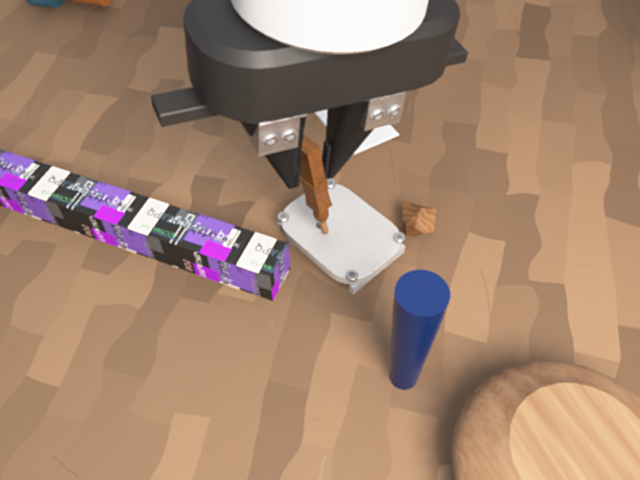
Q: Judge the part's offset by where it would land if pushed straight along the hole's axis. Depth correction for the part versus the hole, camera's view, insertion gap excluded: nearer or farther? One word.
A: farther
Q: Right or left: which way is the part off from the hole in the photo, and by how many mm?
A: Right, 3 mm
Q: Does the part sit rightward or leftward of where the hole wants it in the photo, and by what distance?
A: Rightward, 3 mm
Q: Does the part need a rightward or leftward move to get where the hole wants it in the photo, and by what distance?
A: Leftward, 3 mm
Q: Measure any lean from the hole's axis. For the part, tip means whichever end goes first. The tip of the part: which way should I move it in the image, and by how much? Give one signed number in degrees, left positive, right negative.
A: 7.1°
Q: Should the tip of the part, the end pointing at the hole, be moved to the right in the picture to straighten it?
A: No
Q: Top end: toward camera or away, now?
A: toward
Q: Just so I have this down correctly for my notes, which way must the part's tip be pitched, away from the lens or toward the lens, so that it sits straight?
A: Toward
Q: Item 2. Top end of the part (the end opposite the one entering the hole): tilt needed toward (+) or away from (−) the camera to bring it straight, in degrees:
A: -3.5°
